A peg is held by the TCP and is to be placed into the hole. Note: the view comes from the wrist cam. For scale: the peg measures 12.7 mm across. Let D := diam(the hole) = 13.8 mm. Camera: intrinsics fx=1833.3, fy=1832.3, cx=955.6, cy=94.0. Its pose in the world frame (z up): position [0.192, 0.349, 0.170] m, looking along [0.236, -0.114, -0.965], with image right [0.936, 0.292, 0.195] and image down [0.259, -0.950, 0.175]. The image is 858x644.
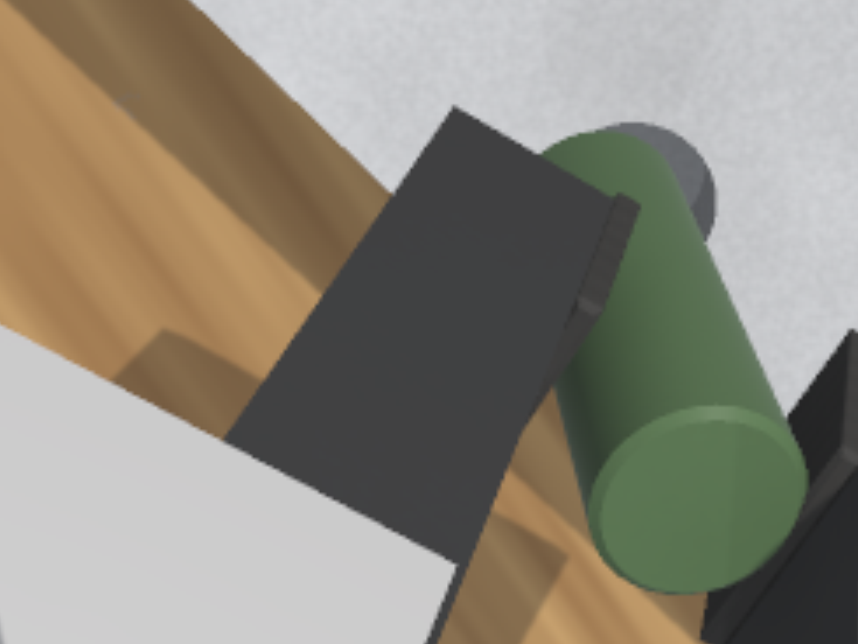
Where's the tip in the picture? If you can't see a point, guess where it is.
[595, 204]
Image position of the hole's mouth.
[632, 204]
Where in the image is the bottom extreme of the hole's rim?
[635, 285]
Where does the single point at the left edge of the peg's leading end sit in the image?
[519, 211]
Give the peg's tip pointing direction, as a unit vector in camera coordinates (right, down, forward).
[-0.32, -0.37, 0.87]
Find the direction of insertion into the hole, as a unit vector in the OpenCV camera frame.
[-0.19, -0.18, 0.97]
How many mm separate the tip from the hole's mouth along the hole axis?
Unclear from nearly end-on: probably 0 to 12 mm. A look from the side would settle it.
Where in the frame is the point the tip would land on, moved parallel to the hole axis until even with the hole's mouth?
[595, 178]
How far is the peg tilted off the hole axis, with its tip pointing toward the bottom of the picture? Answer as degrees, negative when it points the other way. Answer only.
-12
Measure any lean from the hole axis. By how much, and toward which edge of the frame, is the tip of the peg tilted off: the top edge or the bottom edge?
12° toward the top edge
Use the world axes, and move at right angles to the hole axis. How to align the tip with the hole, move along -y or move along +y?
-y
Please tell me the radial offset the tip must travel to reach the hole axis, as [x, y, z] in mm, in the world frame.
[3.5, -1.4, 0.0]
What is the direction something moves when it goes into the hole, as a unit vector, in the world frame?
[0.00, 0.00, -1.00]
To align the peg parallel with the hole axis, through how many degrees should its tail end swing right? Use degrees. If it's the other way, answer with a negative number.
-8
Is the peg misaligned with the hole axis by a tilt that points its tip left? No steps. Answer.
yes
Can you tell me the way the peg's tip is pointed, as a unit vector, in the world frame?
[-0.19, 0.16, -0.97]
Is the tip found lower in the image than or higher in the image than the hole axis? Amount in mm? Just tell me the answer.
2.3 mm higher
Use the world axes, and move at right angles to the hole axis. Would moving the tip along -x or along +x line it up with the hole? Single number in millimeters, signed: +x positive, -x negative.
3.5
